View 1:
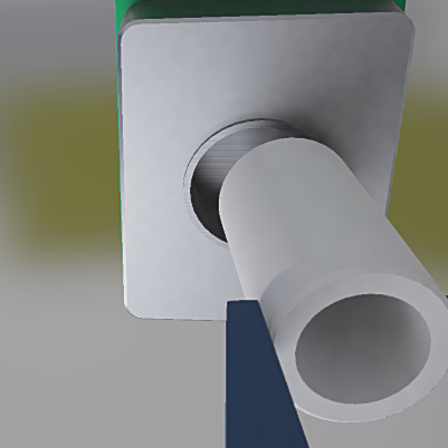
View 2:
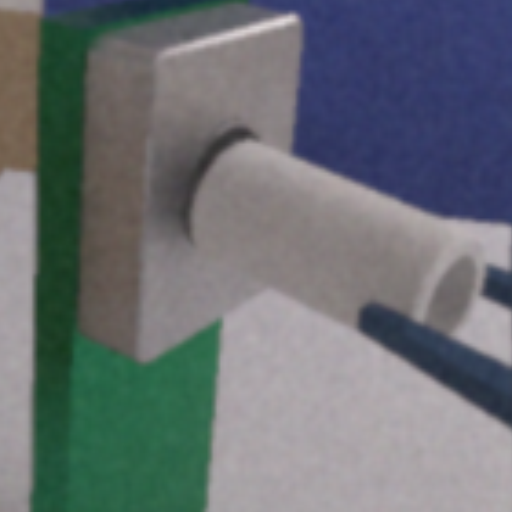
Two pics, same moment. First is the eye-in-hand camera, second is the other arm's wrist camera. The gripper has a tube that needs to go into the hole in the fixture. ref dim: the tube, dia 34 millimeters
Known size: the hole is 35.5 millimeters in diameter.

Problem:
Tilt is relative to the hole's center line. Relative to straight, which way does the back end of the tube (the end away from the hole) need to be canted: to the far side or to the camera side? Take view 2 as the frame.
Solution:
Far side
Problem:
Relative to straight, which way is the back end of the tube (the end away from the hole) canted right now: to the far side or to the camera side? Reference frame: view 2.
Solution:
Camera side
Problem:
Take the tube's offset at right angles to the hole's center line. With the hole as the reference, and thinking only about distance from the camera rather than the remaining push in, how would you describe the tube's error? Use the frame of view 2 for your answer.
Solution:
Closer to the camera than the target
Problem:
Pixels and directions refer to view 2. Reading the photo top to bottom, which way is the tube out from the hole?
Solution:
Toward the bottom
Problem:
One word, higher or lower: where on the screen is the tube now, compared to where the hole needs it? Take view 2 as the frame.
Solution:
lower
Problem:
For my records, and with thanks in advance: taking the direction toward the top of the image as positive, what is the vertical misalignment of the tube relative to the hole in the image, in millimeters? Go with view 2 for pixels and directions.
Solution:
-3.1 mm
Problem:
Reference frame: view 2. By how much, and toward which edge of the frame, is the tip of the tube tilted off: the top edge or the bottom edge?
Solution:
4.9° toward the top edge
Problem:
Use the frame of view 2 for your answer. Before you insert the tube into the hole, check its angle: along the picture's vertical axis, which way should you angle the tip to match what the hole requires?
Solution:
Down
